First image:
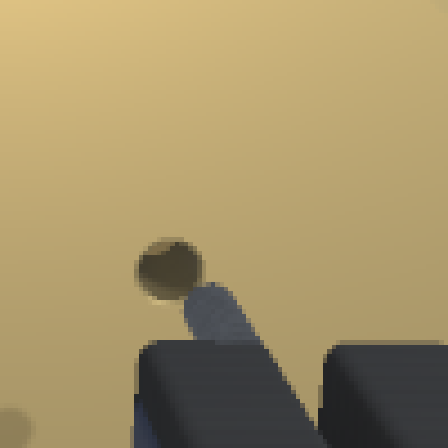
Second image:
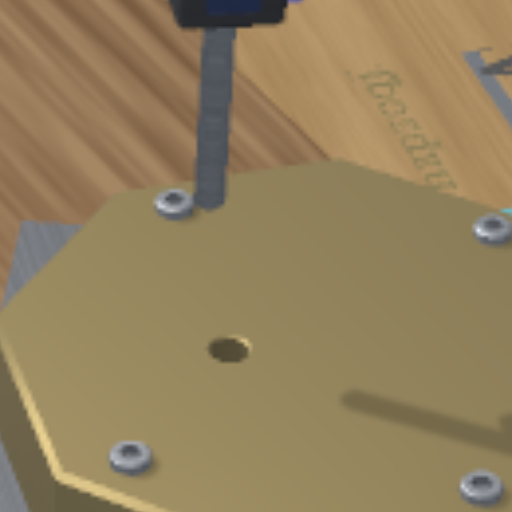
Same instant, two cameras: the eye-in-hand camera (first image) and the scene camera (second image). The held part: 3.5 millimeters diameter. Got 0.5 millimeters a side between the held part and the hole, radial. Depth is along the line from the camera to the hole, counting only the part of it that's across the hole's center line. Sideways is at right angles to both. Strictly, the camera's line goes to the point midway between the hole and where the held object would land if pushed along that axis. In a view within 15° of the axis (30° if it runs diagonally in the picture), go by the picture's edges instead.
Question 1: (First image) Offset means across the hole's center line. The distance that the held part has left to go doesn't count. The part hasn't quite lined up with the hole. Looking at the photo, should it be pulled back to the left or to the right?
It should be pulled back to the left.
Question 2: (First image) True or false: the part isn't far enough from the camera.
True
